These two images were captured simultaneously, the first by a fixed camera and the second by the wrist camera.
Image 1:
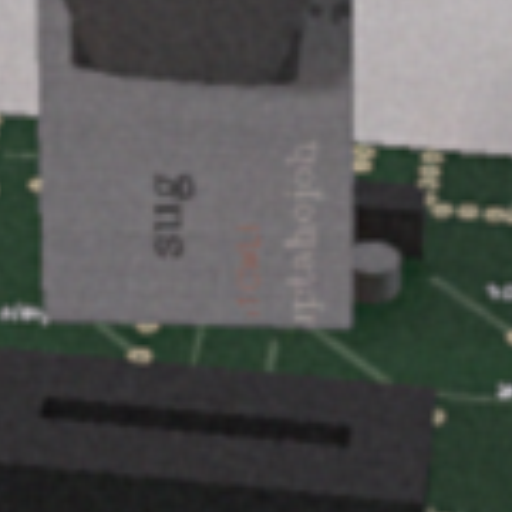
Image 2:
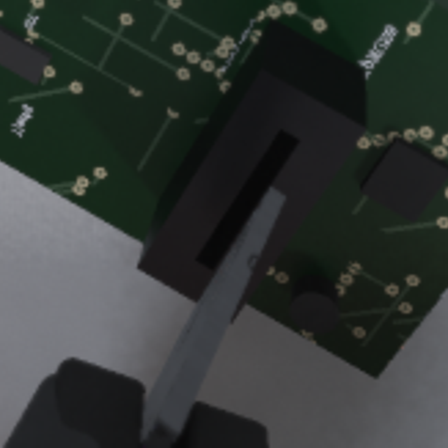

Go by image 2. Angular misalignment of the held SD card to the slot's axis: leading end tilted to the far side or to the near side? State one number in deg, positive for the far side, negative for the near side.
1
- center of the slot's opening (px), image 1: [195, 421]
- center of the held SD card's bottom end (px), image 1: [198, 320]
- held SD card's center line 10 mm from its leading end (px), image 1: [196, 201]
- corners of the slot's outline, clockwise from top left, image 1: [44, 396], [353, 425], [349, 447], [38, 418]
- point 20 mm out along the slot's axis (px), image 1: [201, 212]
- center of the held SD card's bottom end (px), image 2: [235, 258]
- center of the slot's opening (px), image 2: [246, 202]
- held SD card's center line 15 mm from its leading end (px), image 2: [188, 355]
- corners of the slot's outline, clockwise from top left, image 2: [280, 128], [301, 140], [213, 271], [194, 260]
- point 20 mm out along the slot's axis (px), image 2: [223, 328]
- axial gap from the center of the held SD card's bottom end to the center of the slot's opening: 9.8 mm
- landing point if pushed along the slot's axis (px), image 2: [245, 202]
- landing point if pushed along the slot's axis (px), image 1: [195, 421]
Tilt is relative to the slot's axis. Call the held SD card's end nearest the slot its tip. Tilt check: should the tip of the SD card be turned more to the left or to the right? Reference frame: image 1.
left
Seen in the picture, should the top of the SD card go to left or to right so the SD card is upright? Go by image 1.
right
